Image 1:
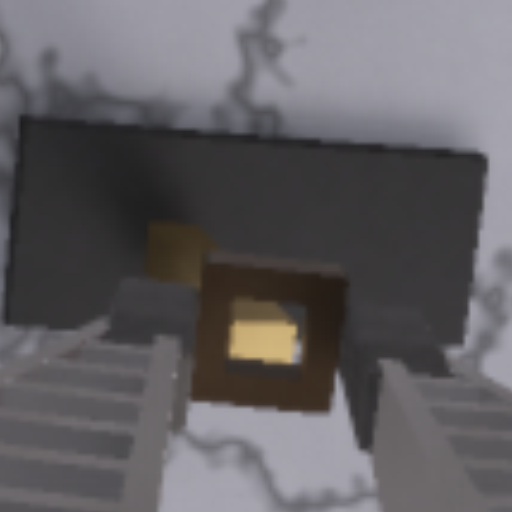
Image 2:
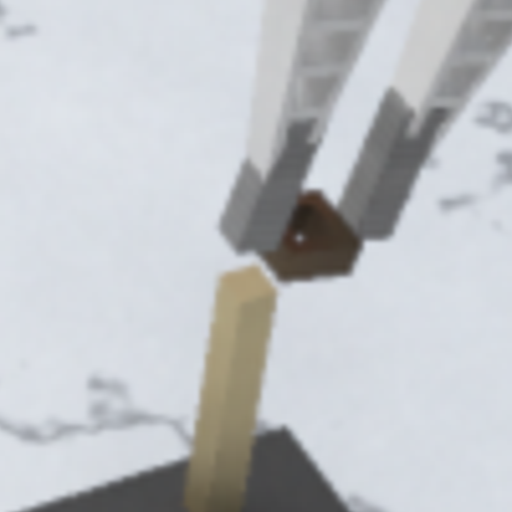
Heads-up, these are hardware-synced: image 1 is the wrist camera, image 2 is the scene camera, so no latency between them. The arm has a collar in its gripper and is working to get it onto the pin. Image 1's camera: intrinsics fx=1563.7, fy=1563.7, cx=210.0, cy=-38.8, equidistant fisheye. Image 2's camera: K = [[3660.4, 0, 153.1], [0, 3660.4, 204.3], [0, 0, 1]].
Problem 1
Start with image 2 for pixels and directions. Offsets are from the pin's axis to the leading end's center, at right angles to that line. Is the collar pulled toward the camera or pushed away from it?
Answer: pulled
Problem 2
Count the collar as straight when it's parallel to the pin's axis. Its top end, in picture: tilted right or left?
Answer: right
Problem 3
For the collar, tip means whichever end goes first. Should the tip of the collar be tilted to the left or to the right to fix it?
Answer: The tip should be tilted to the right.
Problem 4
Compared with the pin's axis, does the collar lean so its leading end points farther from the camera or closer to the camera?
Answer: Closer
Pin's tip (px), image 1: (261, 354)
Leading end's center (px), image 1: (266, 324)
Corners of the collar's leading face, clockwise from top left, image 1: (204, 248), (344, 263), (327, 397), (188, 383)
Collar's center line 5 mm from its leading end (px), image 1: (267, 335)
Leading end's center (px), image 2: (293, 252)
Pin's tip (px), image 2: (248, 283)
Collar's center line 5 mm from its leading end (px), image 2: (303, 229)
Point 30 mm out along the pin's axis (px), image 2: (269, 152)
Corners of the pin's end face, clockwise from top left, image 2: (218, 274), (256, 263), (278, 291), (240, 303)
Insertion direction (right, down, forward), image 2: [-0.10, 0.74, 0.67]
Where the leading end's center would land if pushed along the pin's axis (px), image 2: (284, 303)
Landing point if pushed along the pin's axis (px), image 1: (241, 296)
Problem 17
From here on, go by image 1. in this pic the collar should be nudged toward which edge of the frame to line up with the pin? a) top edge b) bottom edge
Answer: b
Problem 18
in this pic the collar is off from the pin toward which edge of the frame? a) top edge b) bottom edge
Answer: a
